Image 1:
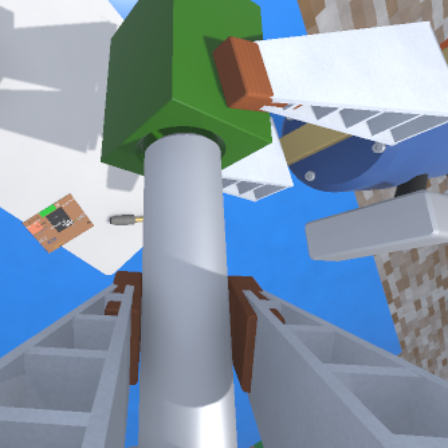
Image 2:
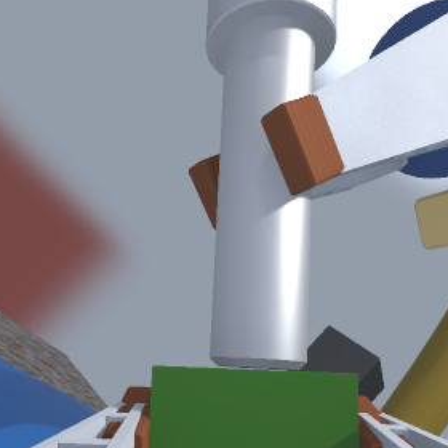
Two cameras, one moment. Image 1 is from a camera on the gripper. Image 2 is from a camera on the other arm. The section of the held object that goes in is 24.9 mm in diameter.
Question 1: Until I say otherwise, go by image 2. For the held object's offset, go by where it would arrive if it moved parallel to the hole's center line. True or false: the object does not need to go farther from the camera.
True
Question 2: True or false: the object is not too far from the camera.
False
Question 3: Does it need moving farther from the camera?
No.
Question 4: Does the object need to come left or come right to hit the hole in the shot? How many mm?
Left, 2 mm
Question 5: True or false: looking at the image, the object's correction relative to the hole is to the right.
False
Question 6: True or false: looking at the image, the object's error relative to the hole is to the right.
True
